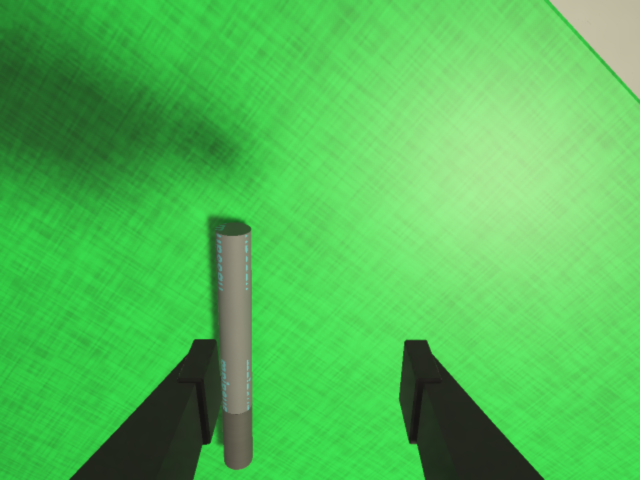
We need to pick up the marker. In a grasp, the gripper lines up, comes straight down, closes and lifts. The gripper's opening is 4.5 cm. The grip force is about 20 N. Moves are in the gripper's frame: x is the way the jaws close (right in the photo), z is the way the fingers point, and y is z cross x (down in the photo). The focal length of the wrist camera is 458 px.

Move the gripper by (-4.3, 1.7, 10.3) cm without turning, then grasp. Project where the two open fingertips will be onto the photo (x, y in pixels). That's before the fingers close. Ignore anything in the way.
(173, 255) and (269, 255)

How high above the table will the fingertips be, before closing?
0.3 cm

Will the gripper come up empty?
No.
